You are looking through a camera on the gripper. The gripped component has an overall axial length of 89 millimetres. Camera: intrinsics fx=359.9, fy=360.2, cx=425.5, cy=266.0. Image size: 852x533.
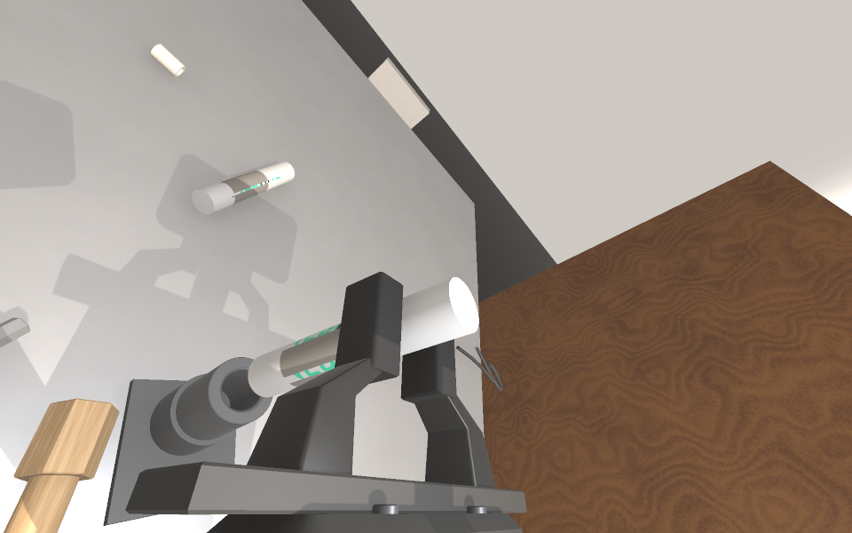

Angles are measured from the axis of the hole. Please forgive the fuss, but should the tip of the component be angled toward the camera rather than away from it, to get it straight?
No

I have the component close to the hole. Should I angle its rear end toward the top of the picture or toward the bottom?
Top
